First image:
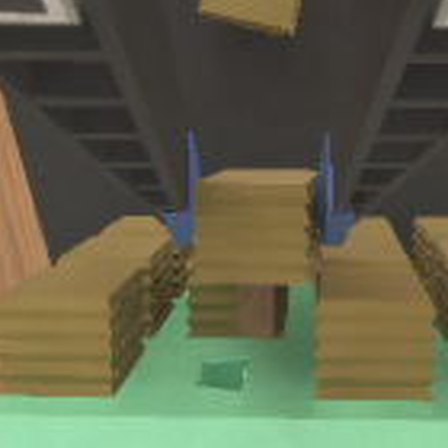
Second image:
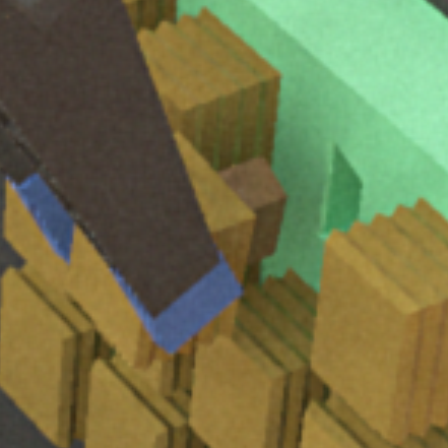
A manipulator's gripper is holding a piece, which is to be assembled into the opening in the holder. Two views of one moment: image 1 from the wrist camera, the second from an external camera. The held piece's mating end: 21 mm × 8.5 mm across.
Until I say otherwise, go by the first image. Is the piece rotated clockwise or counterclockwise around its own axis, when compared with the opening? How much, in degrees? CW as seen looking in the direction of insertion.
Clockwise, 6 degrees
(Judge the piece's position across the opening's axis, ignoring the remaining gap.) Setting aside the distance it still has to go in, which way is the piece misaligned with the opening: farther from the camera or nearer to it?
Farther
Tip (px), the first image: (262, 327)
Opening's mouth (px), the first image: (222, 372)
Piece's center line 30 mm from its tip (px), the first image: (262, 199)
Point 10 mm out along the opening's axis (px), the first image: (222, 329)
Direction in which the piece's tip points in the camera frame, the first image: [-0.01, 0.99, 0.16]
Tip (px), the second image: (269, 210)
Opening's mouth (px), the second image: (341, 201)
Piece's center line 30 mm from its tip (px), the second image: (132, 262)
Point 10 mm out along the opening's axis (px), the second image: (296, 219)
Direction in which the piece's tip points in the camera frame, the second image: [0.88, -0.33, 0.33]
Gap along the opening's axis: 9.2 mm
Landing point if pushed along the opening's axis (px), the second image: (310, 194)
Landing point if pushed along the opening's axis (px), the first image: (263, 365)
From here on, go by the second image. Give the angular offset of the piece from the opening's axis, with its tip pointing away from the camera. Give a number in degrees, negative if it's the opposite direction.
0
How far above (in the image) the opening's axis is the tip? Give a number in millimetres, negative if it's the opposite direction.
3.2
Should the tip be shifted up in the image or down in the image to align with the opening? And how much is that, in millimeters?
Down, 3.2 mm
